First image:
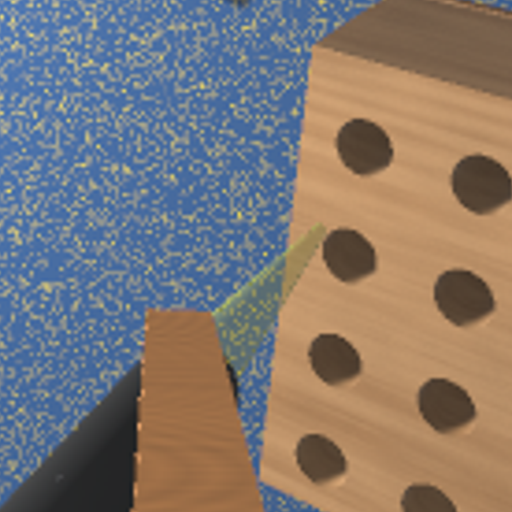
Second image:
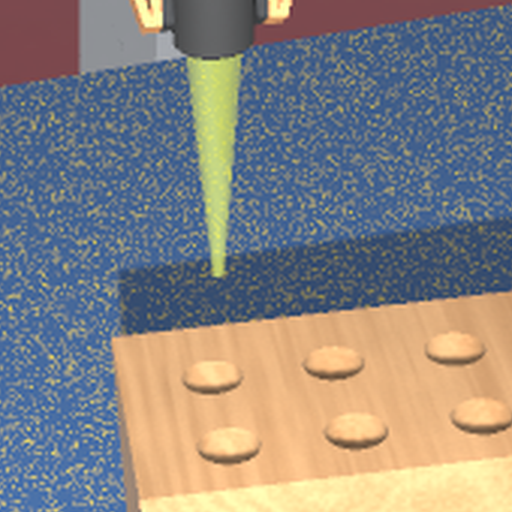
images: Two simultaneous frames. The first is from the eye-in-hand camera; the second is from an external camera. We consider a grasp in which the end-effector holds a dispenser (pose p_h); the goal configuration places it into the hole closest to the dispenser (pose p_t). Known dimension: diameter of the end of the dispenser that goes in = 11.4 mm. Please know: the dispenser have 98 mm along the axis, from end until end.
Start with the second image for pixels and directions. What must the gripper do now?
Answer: Move the dispenser 6.2 mm nearer to the camera. Then guide it straight in.
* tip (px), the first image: [321, 228]
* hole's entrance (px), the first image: [364, 148]
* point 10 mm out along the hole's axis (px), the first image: [348, 163]
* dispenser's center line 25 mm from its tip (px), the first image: [269, 290]
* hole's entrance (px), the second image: [229, 446]
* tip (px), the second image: [218, 274]
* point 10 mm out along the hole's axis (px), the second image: [226, 408]
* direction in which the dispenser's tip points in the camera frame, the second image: [0.05, 0.83, 0.56]
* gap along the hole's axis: 40.1 mm
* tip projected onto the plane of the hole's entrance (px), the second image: [227, 430]
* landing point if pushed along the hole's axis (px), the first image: [388, 157]
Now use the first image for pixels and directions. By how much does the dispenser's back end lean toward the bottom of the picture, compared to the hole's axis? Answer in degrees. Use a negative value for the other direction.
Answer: 2.0
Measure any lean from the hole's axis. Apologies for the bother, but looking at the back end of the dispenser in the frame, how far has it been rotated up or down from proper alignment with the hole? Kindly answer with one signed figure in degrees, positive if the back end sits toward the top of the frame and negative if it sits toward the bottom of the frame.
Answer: -2.0°
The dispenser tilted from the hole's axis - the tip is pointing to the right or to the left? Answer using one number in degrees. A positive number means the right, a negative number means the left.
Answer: -0.8
